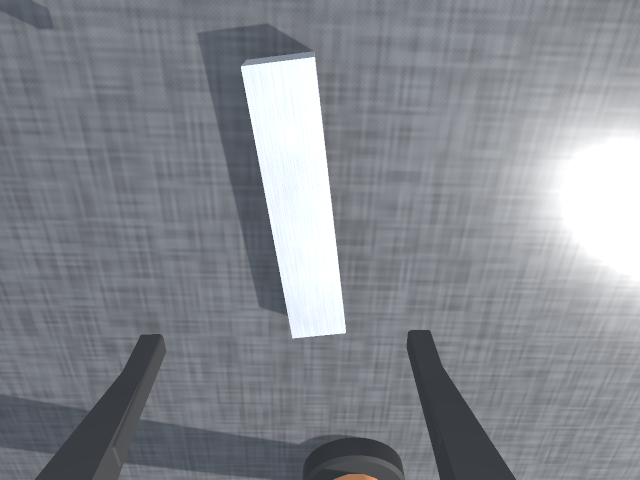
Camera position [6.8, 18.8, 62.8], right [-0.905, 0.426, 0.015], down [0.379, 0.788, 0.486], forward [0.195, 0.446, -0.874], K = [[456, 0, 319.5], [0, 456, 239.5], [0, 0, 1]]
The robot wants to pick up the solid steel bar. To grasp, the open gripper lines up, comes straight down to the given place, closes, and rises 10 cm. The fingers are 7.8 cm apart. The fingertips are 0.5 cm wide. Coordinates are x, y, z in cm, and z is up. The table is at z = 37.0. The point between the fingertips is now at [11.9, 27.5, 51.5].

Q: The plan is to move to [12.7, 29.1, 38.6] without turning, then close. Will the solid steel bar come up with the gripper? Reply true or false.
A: true

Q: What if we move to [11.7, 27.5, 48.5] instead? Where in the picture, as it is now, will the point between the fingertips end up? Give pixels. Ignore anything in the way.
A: [293, 286]

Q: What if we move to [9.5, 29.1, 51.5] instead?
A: [373, 350]

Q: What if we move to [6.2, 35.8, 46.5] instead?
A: [478, 349]

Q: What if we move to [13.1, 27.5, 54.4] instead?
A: [242, 430]
